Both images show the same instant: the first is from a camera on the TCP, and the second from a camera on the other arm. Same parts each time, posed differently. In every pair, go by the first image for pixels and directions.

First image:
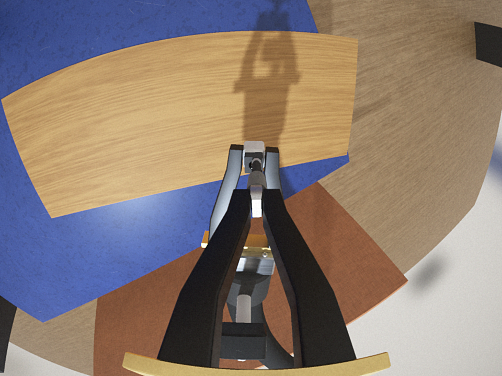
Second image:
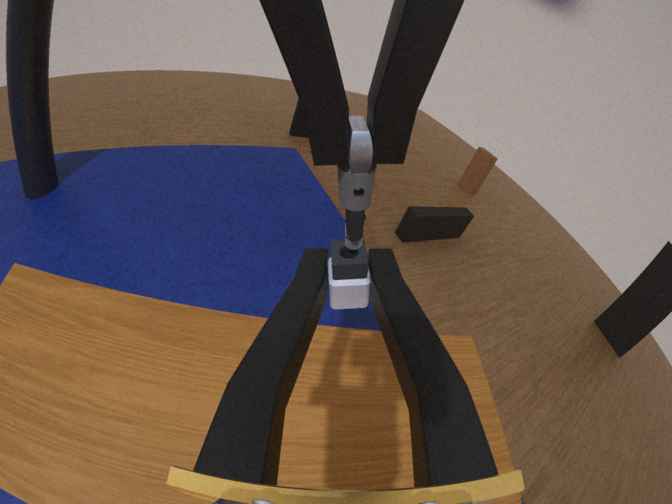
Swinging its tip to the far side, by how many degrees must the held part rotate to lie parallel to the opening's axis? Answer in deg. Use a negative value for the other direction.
2.0

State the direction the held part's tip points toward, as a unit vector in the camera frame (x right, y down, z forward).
[0.02, -0.60, 0.80]

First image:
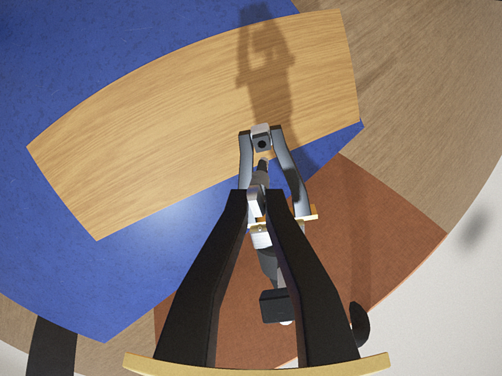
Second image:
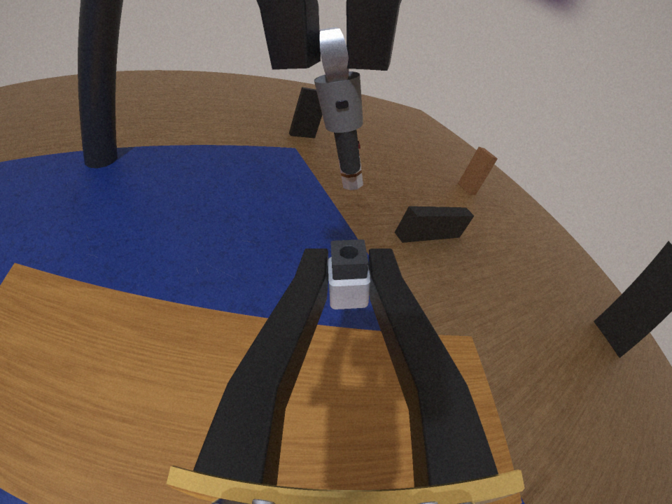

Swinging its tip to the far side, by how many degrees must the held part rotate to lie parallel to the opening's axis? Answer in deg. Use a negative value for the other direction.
1.4

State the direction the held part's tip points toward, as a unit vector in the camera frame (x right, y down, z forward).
[0.14, -0.62, 0.77]

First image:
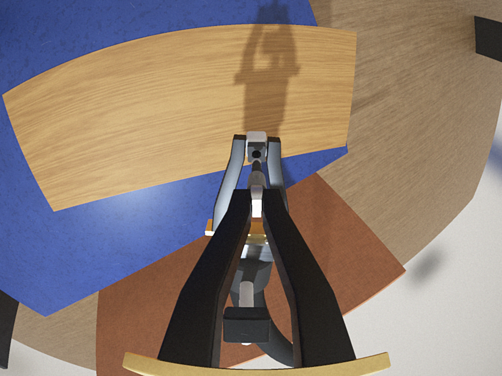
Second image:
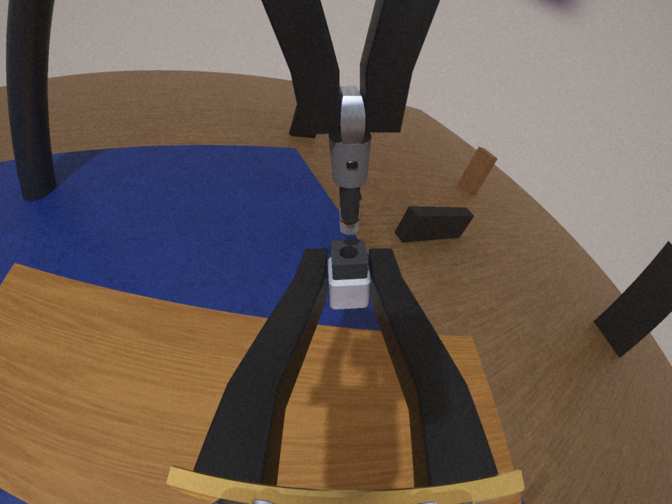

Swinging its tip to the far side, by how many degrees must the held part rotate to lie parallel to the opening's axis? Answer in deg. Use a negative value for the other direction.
0.0

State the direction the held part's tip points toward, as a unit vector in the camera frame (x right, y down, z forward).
[0.02, -0.60, 0.80]

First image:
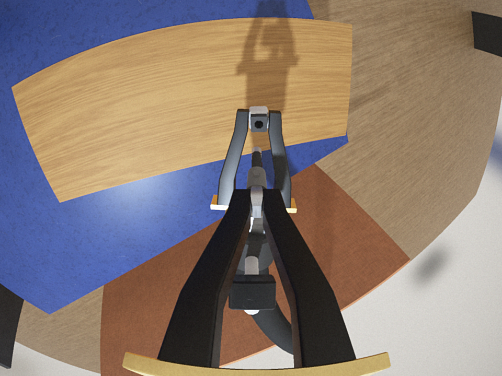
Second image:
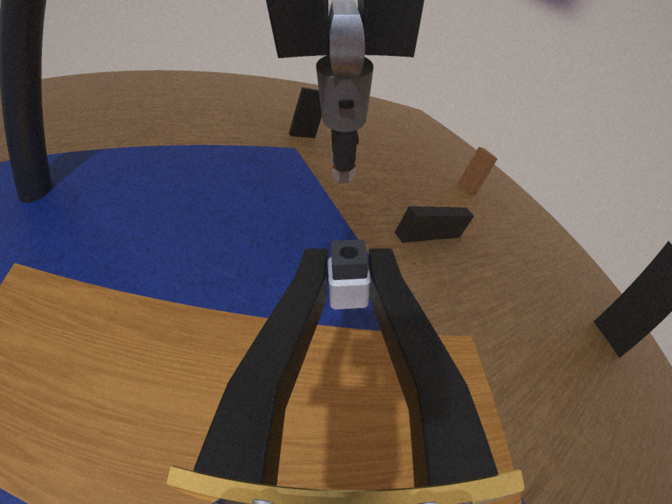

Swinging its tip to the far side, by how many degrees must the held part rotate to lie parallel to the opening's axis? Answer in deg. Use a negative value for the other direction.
16.3

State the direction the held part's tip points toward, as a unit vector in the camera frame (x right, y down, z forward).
[0.01, -0.80, 0.61]

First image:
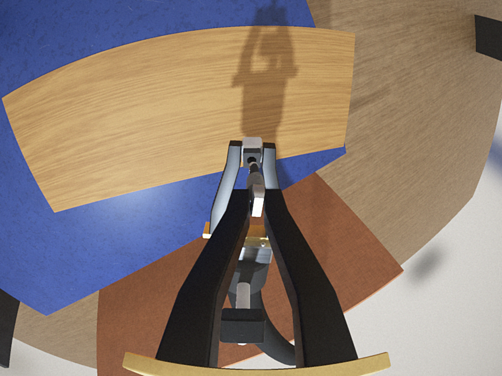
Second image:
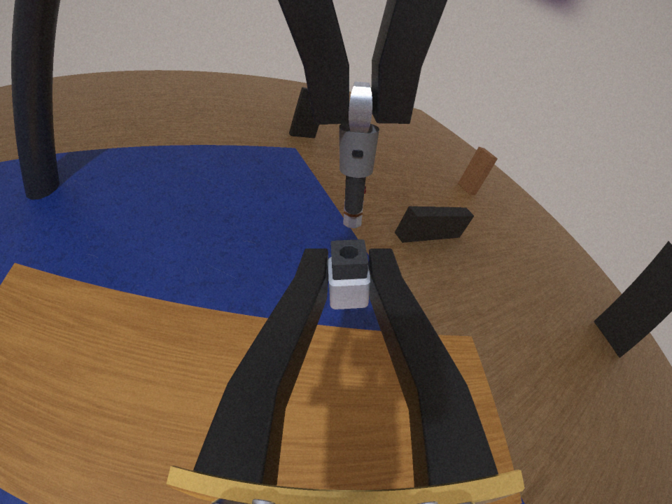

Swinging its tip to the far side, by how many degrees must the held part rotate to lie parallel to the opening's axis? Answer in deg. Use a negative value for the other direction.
-5.1

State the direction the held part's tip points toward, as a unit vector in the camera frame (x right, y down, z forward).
[-0.04, -0.54, 0.84]
